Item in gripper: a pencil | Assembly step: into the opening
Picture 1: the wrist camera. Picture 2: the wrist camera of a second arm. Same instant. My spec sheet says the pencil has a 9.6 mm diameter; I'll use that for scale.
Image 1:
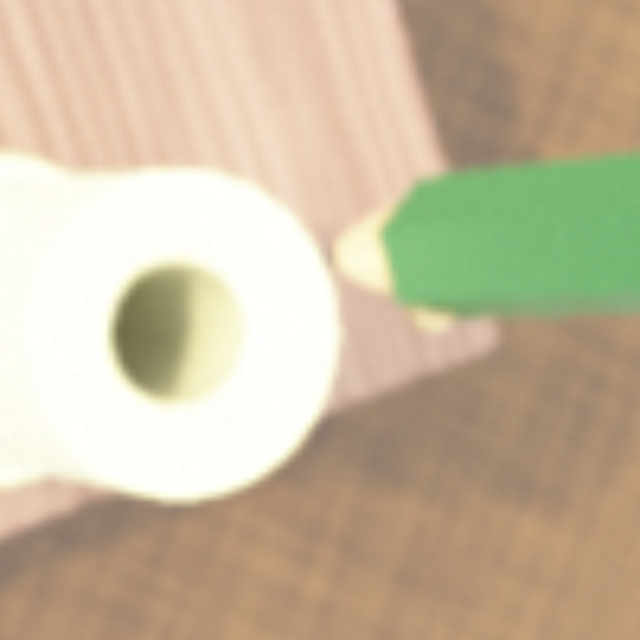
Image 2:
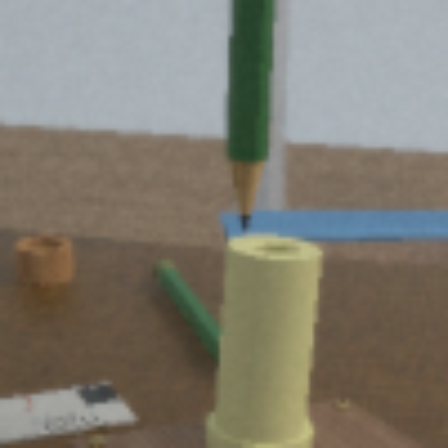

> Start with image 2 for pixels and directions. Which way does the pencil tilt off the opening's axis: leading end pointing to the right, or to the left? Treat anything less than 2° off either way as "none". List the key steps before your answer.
Leading end at (244, 230)
30 mm back along its center line: (248, 99)
If it were straight, that would be at (256, 98)
The difference has a component of 7.5 px to the left
At about 4.53 px/mm, that's 7.5 / 4.53 = 1.7 mm
Its tail end leans asin(1.7 / 30) = 3° that way, so its leading end points to the right
Final answer: right

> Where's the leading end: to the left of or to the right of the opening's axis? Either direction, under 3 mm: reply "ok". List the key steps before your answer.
Leading end at (244, 230), opening at (274, 247)
Gap along the axis ≈ 4.9 mm
Pushed straight in, it lands at (242, 251)
Its miss has a component of 31.4 px to the left
Scale that way ≈ 4.34 px/mm
Offset = 31.4 / 4.34 = 7.2 mm
Final answer: left

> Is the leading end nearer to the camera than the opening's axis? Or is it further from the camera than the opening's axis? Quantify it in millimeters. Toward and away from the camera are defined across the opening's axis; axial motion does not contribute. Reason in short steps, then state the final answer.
Image 2: leading end at (244, 230), opening at (274, 247)
Image 1: leading end at (327, 256), opening at (183, 334)
Let g be the gap along the axis, d the offset away from image 2's camera, and s the offset to the right in image 2
s ≈ -7.2 mm
In image 2 it looks 3.0 mm out along the axis: 0.97 g + 0.24 d = 3.0
In image 1 it looks -6.0 mm across the axis (down is positive): 0.99 d - 0.14 s = -6.0
Solving: g = 4.8 mm, d = -7.1 mm
Final answer: 7.1 mm nearer

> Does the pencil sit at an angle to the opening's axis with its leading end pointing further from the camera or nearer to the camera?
further

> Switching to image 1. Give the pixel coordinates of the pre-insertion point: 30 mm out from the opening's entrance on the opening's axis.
(349, 346)

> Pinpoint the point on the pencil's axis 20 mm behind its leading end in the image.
(463, 246)

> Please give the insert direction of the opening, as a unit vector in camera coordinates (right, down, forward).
[-0.47, -0.02, 0.88]

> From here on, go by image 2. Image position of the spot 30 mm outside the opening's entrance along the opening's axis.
(286, 119)

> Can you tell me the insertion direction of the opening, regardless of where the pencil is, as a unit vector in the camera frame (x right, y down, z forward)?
[-0.11, 0.98, 0.16]

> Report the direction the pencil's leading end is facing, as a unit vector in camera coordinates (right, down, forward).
[-0.07, 0.97, 0.22]

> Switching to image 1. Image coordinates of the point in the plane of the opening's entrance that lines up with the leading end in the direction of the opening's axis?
(301, 256)

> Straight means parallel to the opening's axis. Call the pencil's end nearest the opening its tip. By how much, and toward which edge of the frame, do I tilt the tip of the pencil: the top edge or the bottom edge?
2° toward the top edge
